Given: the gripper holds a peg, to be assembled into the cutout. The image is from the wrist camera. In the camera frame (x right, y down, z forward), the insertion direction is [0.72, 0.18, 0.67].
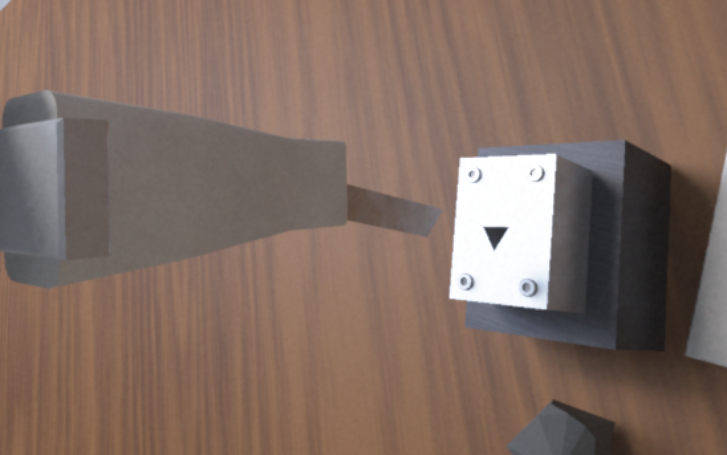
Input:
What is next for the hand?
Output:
It's lined up and straight, so guide it straight in.
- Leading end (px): (428, 218)
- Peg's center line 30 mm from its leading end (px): (357, 201)
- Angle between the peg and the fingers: 11 deg
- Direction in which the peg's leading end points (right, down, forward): [0.72, 0.18, 0.67]
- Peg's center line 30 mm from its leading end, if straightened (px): (357, 201)
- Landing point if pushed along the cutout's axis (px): (495, 234)
